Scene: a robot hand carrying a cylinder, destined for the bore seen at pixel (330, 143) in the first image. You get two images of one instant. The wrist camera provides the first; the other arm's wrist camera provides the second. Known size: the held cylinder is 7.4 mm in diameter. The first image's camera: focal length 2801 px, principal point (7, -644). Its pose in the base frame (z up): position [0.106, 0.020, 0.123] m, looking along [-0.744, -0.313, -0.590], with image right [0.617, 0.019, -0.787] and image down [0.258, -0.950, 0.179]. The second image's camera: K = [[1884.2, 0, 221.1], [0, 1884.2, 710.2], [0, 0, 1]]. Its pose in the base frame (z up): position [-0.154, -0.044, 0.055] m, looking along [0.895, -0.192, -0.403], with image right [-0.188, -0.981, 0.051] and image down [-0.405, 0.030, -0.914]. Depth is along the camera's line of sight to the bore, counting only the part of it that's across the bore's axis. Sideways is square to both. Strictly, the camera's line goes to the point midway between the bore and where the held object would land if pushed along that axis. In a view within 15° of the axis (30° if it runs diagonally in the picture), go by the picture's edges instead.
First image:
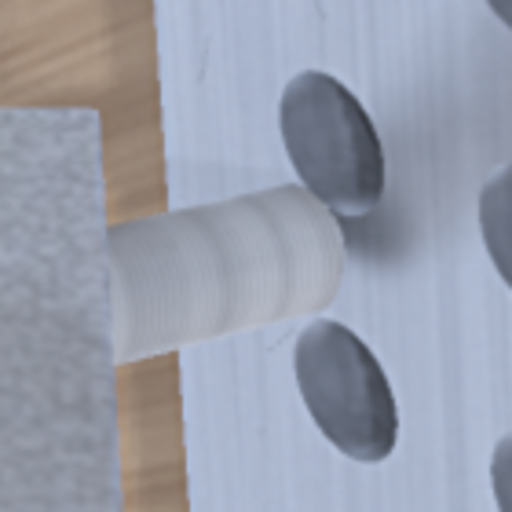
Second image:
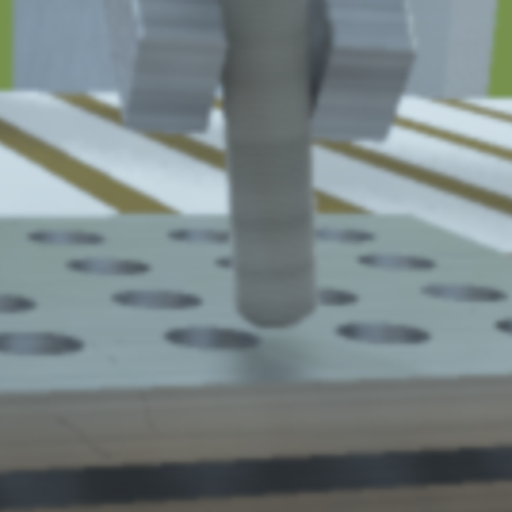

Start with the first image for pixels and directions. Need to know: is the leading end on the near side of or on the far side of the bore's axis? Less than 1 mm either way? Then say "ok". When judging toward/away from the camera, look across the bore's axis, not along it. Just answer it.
far side
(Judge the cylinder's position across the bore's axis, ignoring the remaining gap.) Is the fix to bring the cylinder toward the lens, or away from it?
Toward the lens, 3.4 mm.
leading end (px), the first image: (318, 243)
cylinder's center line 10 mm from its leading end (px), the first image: (182, 277)
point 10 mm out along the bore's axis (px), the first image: (204, 203)
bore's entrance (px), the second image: (213, 338)
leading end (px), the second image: (276, 319)
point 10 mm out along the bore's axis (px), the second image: (219, 221)
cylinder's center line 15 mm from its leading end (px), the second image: (268, 147)
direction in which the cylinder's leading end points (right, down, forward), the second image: [0.06, 0.85, 0.52]
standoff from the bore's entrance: 1.5 mm
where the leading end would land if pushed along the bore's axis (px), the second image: (275, 336)
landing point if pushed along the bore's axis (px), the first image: (336, 234)
